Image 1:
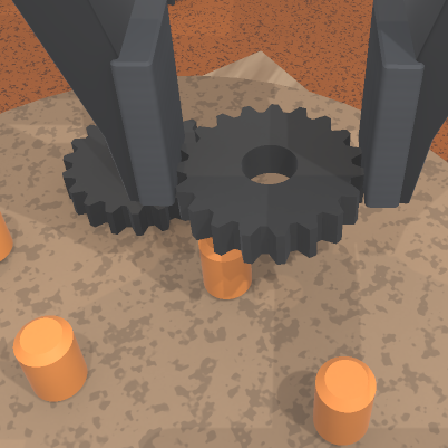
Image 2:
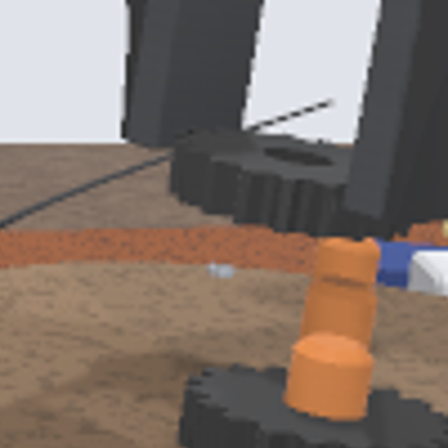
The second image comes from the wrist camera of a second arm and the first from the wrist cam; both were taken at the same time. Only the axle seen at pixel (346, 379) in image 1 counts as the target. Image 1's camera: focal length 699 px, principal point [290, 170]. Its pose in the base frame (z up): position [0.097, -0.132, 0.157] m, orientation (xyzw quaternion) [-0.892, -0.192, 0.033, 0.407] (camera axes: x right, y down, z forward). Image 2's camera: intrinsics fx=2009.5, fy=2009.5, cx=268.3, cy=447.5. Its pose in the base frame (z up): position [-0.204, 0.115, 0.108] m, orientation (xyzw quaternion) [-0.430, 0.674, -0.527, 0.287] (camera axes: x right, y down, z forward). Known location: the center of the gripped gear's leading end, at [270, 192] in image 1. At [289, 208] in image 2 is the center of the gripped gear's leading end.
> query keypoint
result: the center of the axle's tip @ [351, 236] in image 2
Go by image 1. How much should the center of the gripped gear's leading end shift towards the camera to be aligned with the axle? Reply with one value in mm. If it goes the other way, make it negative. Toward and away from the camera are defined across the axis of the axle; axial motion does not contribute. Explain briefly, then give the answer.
Image 1: leading end at [270, 192], axle at [346, 379]
Image 2: leading end at [289, 208], axle at [351, 236]
Let g be the gap along the axis, d the offset away from image 1's camera, and s the offset to the right in image 1
s ≈ -16.2 mm
In image 1 it looks 34.0 mm out along the axis: 0.47 g + 0.87 d + 0.12 s = 34.0
In image 2 it looks 2.5 mm out along the axis: 0.98 g - 0.14 d + 0.11 s = 2.5
Solving: g = 9.5 mm, d = 36.2 mm
Final answer: +36.2
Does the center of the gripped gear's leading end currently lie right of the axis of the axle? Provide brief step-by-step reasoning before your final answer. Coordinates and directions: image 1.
Leading end at [270, 192], axle at [346, 379]
Gap along the axis ≈ 9.3 mm
Pushed straight on, it lands at [270, 221]
Its miss has a component of 81.9 px left
Scale that way ≈ 5.06 px/mm
Offset = 81.9 / 5.06 = 16.2 mm
Final answer: No
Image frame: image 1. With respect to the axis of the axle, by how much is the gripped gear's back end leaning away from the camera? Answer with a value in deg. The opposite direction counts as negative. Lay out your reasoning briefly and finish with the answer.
If it were straight, the gripped gear would be seen about 43° from end-on
It's seen about 44° from end-on
Its back end leans 44 - 43 = 1° farther from the camera, so its leading end points closer to the camera
Final answer: +1
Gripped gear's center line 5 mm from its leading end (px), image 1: [269, 174]
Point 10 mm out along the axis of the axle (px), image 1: [350, 350]
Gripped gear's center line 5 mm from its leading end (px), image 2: [295, 176]
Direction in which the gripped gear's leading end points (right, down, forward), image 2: [-0.16, 0.93, 0.32]
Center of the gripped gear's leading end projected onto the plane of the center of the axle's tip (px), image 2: [279, 266]
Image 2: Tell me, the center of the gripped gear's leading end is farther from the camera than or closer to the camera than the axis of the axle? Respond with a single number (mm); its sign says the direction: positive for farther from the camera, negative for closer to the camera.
-38.0
